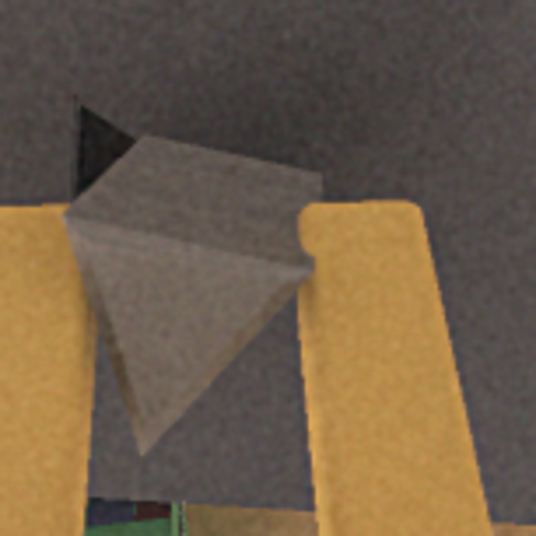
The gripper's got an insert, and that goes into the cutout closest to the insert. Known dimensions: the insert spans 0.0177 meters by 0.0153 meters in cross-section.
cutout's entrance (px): (127, 197)
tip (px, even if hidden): (223, 203)
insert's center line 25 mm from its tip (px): (204, 243)
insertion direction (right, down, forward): [0.03, -0.19, 0.98]
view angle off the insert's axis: 9°

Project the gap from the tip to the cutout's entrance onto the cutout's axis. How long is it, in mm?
Can't tell exactly from nearly end-on: about 0 to 19 mm. A side view would settle it.
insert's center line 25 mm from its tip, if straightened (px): (227, 264)
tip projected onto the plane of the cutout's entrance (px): (222, 190)

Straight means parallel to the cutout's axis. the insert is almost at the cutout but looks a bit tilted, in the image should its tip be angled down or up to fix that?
its tip should be angled up.

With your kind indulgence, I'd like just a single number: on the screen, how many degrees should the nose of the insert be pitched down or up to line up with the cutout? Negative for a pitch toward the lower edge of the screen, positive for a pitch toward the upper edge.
+4°

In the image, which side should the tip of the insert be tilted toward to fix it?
Left

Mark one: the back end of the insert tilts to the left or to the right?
left

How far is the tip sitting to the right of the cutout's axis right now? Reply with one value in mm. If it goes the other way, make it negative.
+9.7

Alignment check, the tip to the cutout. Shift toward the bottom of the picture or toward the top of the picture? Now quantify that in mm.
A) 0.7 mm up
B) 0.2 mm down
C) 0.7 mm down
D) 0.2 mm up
C

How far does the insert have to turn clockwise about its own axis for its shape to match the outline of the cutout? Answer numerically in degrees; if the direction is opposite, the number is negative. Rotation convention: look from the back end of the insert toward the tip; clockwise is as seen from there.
+22

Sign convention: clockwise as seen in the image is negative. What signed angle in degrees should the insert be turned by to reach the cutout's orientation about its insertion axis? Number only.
-22
